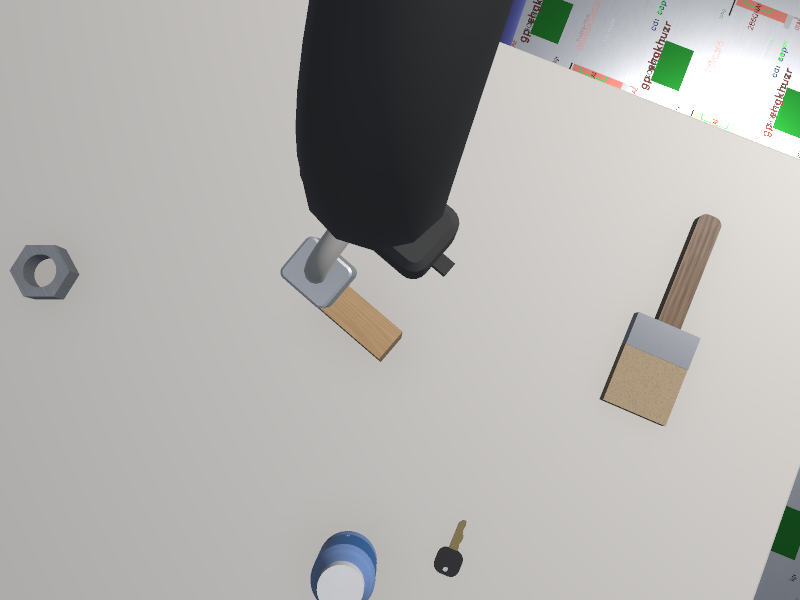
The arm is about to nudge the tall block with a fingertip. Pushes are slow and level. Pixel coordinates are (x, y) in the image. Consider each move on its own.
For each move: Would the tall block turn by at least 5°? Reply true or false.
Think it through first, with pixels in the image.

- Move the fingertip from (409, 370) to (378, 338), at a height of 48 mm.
Center of mass: (355, 317)
Looking along the push, its line passes 1 mm right of the center of mass.
That leaves almost no lever to turn it.
Answer: false

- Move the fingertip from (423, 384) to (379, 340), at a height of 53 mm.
Center of mass: (355, 317)
The line of the push goes through the center of mass.
That leaves almost no lever to turn it.
Answer: false
